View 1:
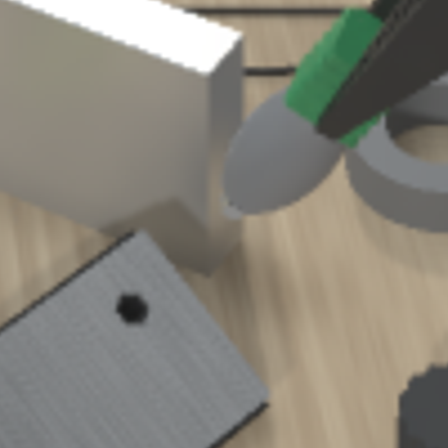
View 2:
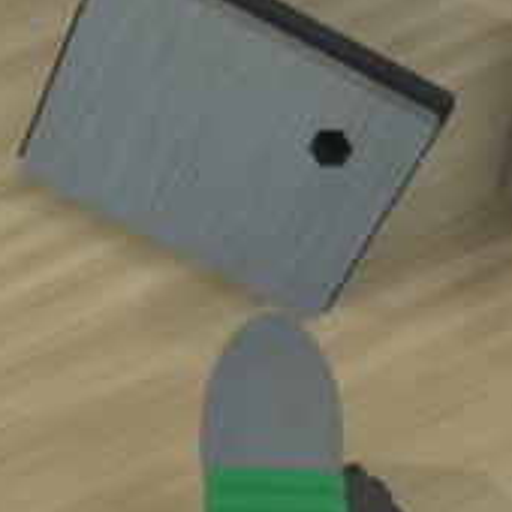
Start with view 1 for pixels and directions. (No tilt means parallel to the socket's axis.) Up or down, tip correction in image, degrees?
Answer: Up 9°
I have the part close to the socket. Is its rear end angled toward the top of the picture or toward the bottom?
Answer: Top
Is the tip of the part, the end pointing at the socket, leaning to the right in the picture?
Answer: No
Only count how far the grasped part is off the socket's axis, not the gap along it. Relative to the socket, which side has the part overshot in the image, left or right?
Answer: Left
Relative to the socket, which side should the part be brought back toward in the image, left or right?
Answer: Right
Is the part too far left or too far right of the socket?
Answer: left
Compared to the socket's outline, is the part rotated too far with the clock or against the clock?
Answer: against
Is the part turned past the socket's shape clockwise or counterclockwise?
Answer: counterclockwise
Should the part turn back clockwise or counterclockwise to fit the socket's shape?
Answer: clockwise
